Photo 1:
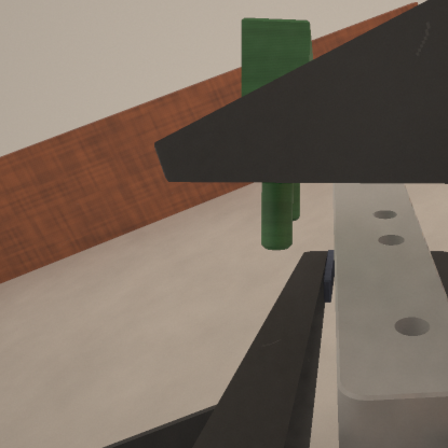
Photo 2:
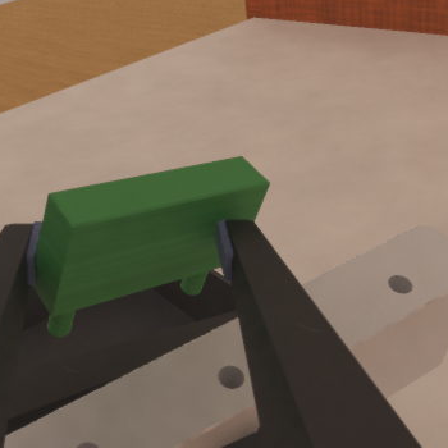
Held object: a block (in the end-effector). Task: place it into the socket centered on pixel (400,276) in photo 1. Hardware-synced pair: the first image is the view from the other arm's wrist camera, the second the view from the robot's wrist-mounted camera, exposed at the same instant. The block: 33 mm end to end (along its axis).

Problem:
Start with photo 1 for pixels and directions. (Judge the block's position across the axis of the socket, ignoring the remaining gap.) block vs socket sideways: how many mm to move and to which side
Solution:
20.6 mm, right
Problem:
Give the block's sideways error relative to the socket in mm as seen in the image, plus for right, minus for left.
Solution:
-20.6 mm
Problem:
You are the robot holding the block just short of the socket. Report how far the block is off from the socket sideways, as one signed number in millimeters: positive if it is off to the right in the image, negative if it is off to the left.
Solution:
-20.6 mm
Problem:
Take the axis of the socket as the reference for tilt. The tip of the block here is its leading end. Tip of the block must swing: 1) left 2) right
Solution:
2
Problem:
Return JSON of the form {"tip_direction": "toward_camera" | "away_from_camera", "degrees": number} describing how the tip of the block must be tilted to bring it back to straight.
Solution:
{"tip_direction": "away_from_camera", "degrees": 14}
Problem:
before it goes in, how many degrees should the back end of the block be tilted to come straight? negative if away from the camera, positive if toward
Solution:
+14°
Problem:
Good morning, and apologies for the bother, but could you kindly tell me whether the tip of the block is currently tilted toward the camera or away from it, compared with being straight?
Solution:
Toward
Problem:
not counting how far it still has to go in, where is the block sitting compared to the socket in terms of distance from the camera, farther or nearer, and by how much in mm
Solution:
farther, 4.1 mm
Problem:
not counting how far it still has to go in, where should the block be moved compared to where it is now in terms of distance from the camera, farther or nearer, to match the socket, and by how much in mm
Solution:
nearer, 4.1 mm
